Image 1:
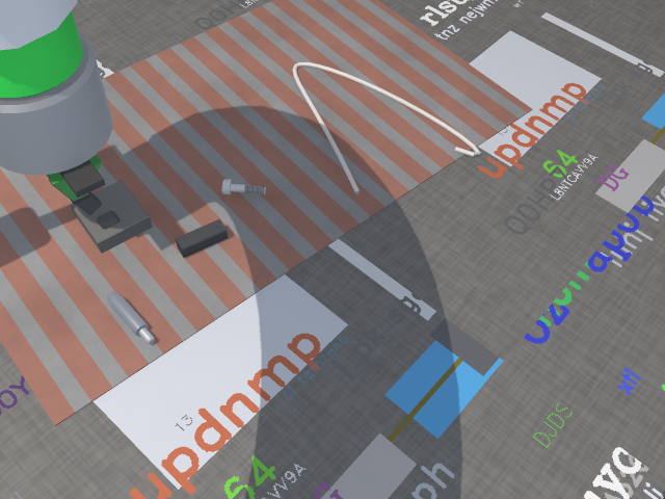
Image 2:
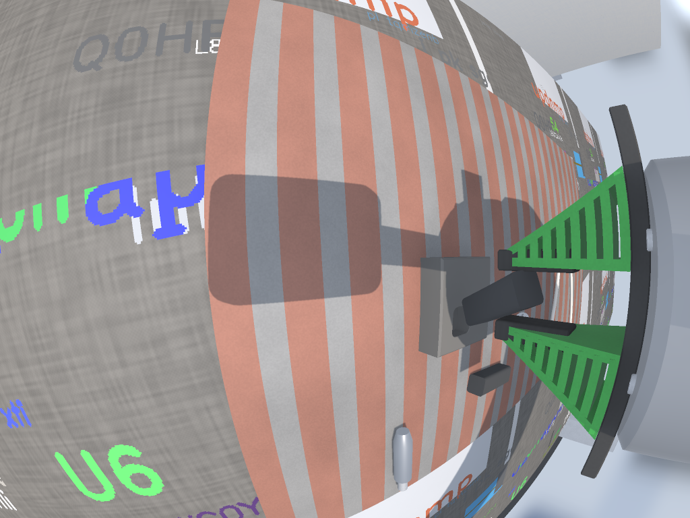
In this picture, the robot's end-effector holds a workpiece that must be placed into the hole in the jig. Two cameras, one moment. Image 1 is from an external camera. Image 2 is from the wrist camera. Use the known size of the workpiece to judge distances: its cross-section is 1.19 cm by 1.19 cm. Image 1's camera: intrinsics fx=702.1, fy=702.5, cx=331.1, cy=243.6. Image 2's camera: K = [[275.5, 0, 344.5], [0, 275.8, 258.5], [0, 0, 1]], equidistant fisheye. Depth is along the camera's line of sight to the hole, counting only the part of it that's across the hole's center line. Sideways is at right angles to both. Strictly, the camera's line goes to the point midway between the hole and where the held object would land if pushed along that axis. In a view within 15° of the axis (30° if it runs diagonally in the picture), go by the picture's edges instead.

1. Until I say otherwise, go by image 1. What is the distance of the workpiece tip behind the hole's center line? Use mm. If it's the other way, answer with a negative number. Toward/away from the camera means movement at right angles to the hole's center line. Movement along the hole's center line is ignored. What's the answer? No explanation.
+6.0

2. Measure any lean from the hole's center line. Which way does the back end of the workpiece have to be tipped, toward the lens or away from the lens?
Toward the lens

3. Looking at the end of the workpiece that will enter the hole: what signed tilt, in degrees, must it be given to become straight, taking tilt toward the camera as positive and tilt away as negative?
-19°

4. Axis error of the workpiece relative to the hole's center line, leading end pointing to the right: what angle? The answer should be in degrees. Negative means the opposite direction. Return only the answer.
+27

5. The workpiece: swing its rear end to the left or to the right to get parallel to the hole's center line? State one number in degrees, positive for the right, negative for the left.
+27
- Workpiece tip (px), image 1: x=94, y=206
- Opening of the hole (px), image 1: x=108, y=219
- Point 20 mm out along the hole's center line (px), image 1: x=101, y=201
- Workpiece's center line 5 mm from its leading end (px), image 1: x=88, y=202
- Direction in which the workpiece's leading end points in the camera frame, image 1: [0.50, 0.56, 0.66]
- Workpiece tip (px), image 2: x=475, y=310
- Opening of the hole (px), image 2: x=462, y=320
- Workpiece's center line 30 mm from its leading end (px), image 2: x=520, y=291
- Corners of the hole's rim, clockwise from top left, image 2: x=453, y=308, x=471, y=304, x=469, y=332, x=452, y=338
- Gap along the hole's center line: 10.3 mm
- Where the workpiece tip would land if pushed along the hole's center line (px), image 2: x=456, y=307
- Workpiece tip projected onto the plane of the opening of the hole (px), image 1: x=97, y=216

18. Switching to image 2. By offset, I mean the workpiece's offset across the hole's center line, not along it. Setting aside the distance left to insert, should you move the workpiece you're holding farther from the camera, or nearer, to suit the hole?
Farther

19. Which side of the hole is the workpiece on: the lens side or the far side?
the lens side
